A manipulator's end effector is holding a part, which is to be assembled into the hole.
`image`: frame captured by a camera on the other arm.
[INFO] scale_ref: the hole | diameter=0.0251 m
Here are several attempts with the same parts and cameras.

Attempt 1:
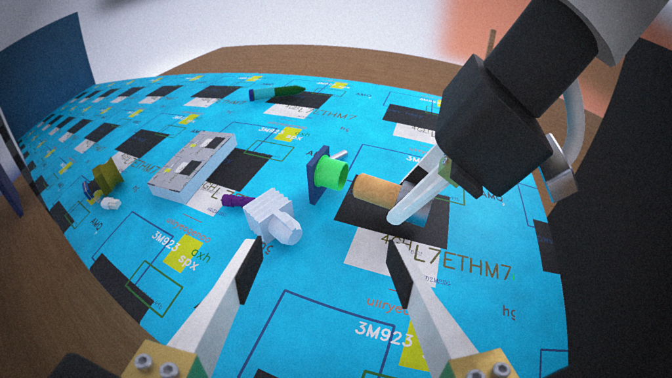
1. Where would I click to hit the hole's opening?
(343, 177)
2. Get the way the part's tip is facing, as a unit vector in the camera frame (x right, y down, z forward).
[-0.89, -0.31, 0.33]

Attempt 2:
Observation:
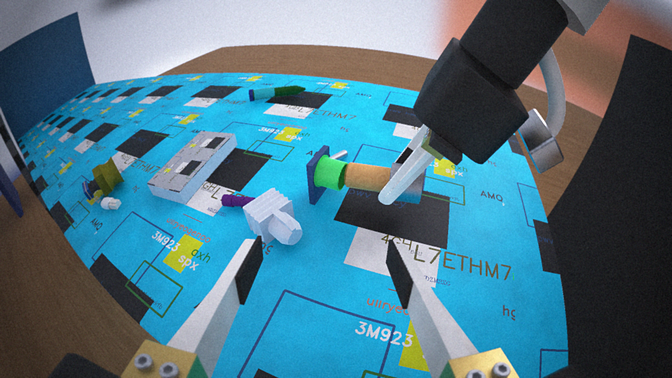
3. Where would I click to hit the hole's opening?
(343, 177)
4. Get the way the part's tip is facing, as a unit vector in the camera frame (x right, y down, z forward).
[-0.96, -0.15, 0.24]

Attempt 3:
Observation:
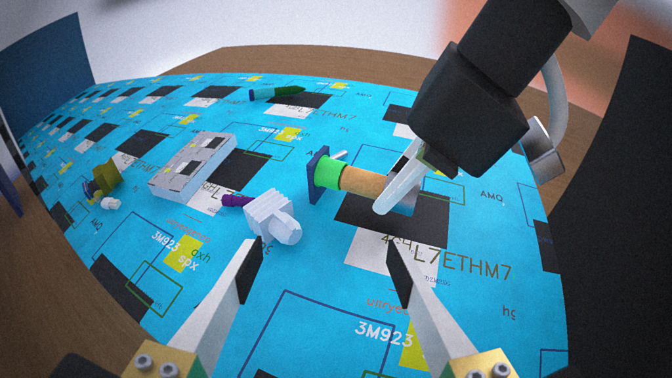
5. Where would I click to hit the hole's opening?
(343, 177)
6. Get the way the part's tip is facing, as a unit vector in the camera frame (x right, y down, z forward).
[-0.91, -0.28, 0.30]

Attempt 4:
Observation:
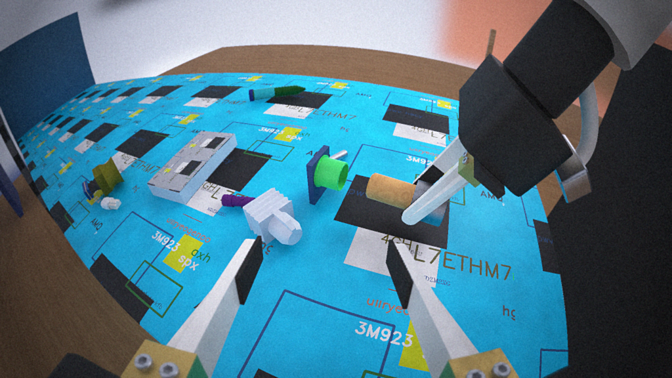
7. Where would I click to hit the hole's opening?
(343, 177)
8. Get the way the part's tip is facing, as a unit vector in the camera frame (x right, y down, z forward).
[-0.90, -0.29, 0.32]

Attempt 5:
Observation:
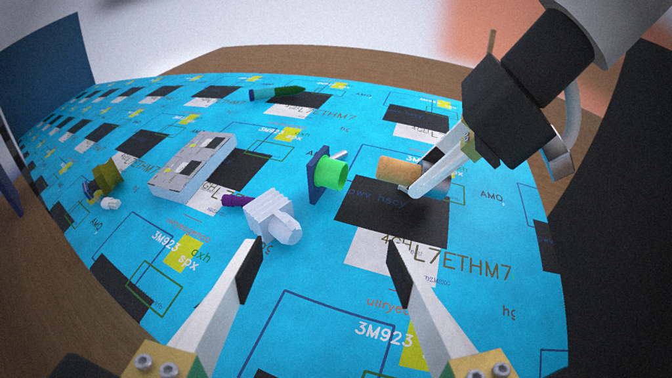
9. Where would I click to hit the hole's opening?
(343, 177)
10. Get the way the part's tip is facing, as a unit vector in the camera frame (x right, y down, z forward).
[-0.97, -0.23, 0.07]

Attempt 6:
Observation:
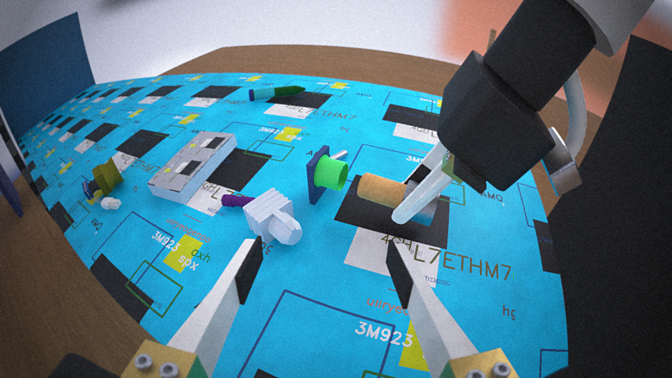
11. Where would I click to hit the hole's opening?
(343, 177)
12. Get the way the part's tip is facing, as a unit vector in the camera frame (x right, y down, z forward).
[-0.91, -0.30, 0.30]
